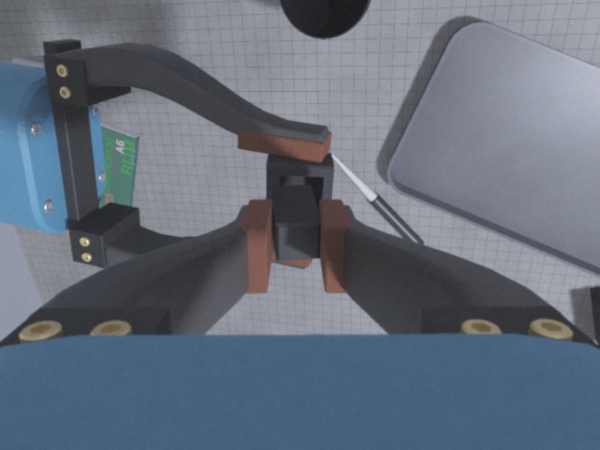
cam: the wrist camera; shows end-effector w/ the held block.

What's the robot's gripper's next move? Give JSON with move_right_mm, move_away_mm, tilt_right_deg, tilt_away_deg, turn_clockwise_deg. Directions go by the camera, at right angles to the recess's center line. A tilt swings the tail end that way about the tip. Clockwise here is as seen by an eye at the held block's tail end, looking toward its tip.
{"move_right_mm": 4.0, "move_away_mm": 2.7, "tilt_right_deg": -6, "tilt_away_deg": -6, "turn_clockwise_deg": 2}

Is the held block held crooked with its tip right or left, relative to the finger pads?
left

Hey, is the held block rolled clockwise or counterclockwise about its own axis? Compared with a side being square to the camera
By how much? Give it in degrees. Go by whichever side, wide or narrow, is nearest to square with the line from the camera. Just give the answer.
clockwise, 10°

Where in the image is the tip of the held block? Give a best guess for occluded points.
(290, 202)

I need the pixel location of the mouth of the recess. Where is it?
(301, 196)

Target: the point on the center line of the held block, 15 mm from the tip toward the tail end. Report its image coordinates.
(294, 224)

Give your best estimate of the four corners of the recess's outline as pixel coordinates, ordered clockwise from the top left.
(280, 175), (324, 177), (321, 216), (278, 215)

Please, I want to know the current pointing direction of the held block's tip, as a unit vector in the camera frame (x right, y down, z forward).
[-0.11, -0.53, 0.84]

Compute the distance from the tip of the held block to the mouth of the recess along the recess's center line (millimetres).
11.3 mm

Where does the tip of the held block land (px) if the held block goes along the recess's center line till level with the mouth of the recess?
(290, 190)
